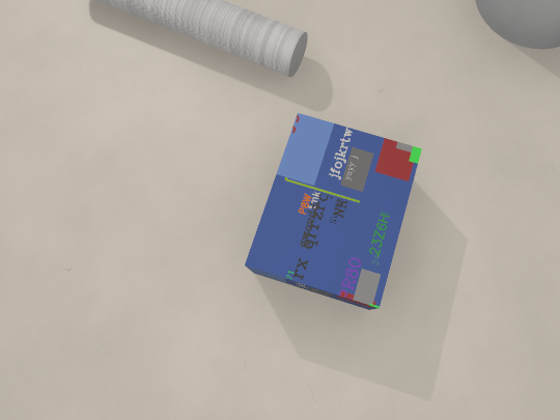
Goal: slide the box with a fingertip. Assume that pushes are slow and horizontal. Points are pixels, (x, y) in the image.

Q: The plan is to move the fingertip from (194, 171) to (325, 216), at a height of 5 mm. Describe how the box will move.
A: It slides along with almost no turn.
